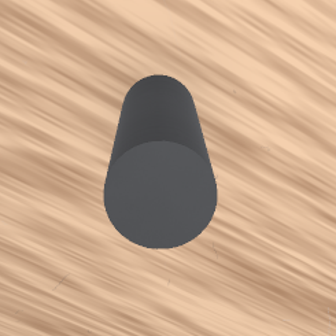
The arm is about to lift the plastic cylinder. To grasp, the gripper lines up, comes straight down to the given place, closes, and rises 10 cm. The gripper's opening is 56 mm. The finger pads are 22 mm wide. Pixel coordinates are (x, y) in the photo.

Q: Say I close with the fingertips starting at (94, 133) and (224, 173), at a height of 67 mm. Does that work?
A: Yes
